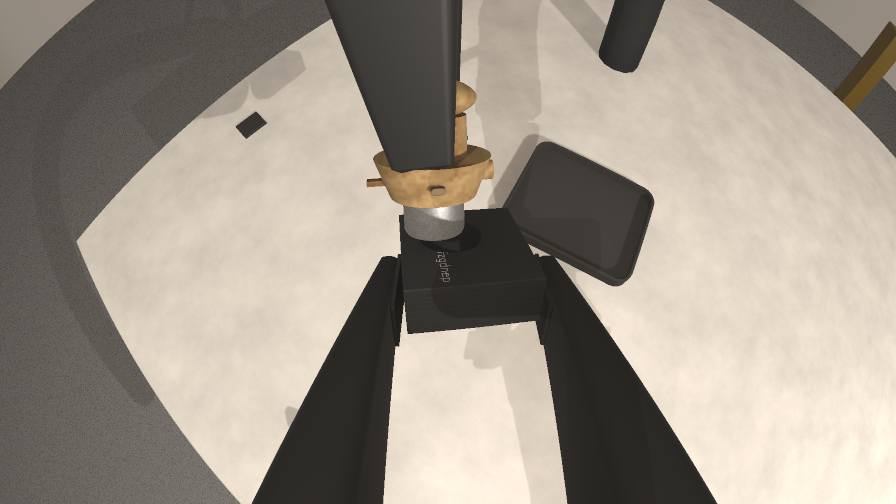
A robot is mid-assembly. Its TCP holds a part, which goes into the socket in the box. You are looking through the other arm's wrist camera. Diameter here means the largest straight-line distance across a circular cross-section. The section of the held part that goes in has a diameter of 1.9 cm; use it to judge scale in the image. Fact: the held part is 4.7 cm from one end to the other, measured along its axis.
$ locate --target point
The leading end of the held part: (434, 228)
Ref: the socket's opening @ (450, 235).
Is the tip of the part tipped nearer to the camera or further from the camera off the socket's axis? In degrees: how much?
nearer, 5°

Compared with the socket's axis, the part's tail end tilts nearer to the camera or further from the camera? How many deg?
further, 5°

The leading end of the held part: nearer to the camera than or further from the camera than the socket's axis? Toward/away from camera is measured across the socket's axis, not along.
nearer
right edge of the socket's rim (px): (482, 234)
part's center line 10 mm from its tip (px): (433, 199)
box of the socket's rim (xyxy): [418, 220, 482, 252]
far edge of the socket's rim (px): (449, 220)
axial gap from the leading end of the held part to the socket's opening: 3 mm
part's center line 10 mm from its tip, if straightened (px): (433, 200)
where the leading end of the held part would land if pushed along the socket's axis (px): (434, 237)
